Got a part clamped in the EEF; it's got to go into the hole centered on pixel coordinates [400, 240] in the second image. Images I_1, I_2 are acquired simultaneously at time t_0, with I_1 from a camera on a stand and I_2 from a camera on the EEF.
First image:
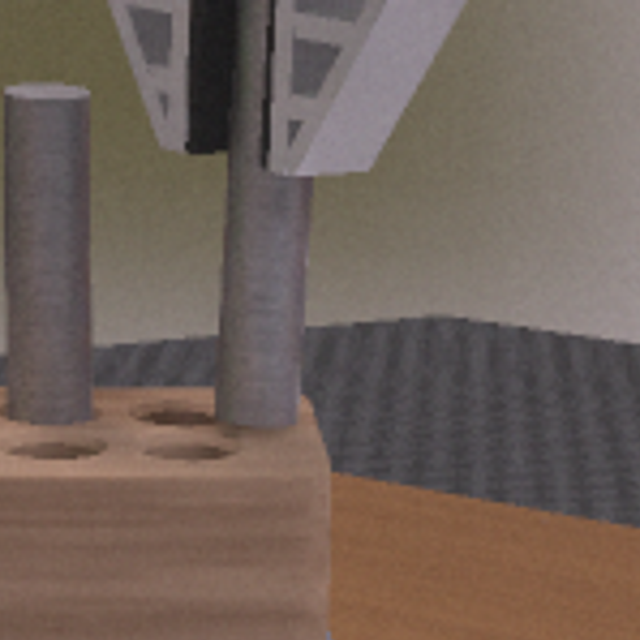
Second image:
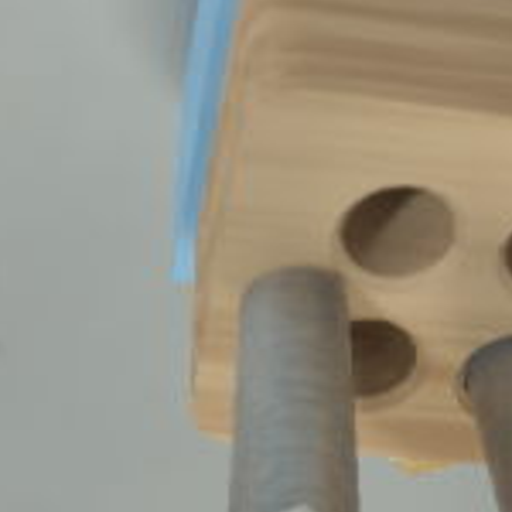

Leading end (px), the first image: x=256, y=418
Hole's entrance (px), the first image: x=188, y=446
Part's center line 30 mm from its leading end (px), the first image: x=268, y=213
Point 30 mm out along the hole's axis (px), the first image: x=189, y=240
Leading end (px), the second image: x=294, y=308
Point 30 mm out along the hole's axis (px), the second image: x=446, y=454
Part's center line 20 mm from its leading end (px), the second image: x=294, y=453
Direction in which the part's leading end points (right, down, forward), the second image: [-0.01, -0.51, 0.86]
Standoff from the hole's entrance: 1.8 mm
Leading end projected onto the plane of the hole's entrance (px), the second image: x=293, y=297
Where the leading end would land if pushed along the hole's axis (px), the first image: x=256, y=430
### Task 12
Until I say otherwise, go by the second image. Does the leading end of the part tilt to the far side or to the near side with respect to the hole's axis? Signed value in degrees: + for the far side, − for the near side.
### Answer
-2
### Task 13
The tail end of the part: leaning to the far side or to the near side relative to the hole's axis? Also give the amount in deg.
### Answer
Far side, 2°
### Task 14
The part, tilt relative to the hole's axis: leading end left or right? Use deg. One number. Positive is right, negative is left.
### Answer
4
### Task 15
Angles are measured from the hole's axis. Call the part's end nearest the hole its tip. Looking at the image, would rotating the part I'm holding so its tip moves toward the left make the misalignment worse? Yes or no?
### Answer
No
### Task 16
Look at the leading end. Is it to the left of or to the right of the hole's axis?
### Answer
Left
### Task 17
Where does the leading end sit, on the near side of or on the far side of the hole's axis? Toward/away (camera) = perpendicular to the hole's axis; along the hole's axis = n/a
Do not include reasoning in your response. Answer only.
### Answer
Far side
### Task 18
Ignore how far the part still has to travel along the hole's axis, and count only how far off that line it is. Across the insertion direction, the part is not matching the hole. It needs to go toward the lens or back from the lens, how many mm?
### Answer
Toward the lens, 6.0 mm.
